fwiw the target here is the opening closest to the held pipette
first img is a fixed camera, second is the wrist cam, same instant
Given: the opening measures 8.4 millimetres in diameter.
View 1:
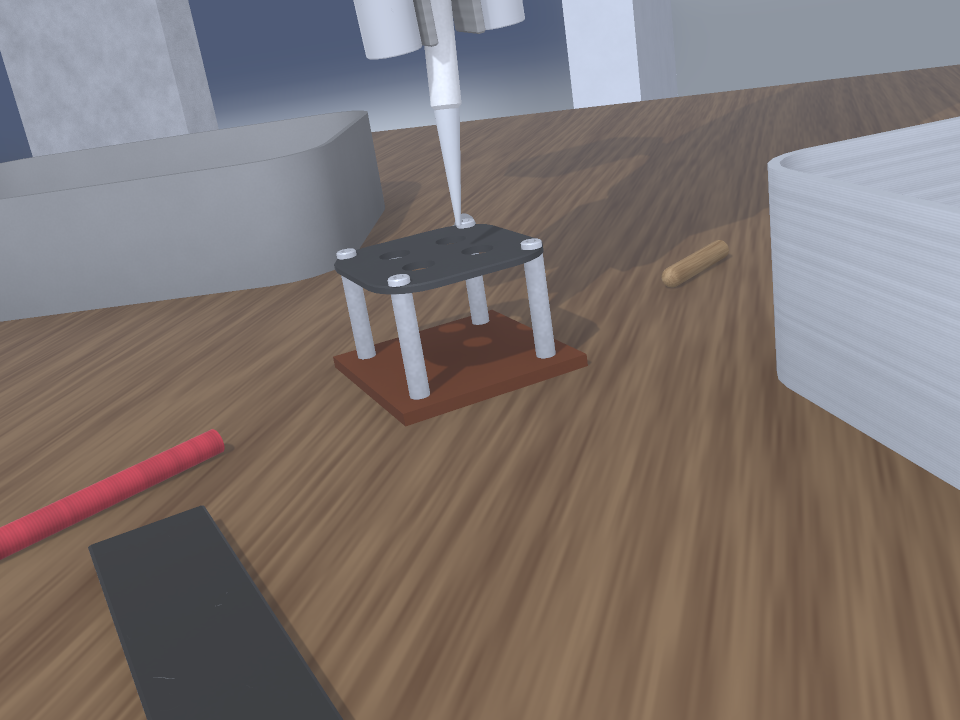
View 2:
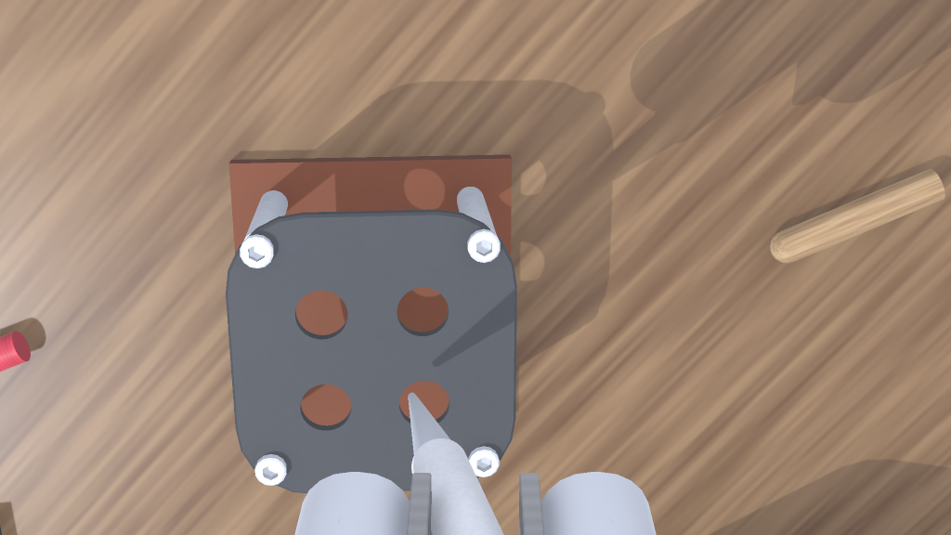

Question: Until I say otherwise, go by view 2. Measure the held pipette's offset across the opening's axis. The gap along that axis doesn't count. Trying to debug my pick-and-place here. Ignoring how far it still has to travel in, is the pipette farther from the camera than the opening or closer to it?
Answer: Closer
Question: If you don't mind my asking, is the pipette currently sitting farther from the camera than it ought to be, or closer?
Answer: closer
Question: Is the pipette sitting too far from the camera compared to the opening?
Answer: No
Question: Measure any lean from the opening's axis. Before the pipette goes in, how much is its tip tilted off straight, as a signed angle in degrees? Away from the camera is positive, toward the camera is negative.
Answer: +6°
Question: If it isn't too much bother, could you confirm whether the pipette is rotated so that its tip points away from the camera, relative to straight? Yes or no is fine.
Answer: Yes
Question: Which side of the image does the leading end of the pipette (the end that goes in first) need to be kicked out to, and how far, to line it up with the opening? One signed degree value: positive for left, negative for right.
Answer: -6°
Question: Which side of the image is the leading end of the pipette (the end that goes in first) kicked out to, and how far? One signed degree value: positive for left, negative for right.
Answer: 6°
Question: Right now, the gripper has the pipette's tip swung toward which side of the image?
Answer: Left
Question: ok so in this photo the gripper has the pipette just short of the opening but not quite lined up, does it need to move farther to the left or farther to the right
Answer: farther to the right
